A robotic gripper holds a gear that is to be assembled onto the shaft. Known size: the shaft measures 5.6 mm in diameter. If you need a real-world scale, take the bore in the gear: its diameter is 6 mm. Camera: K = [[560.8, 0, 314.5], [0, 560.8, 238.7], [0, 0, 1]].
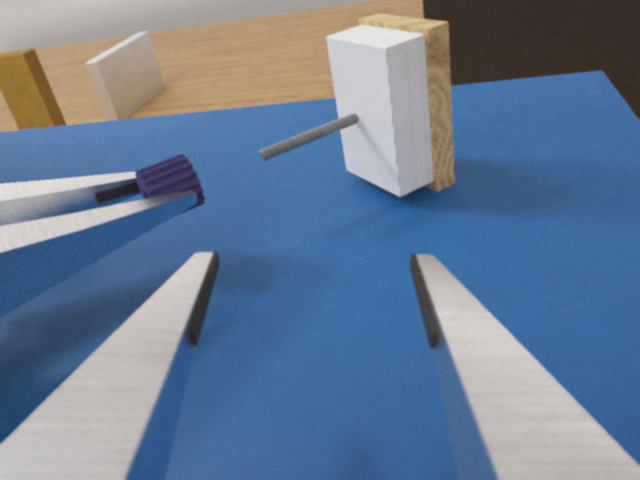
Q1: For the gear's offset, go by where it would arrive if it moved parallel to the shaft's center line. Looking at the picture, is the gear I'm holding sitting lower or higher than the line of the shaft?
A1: higher
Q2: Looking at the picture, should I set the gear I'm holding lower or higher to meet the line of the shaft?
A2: lower
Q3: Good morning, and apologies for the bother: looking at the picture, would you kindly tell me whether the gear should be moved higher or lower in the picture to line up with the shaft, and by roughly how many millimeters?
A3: Lower, by 1.7 mm
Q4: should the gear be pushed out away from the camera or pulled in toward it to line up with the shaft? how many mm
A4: pulled in toward the camera, 5.1 mm
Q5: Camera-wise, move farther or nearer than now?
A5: Nearer
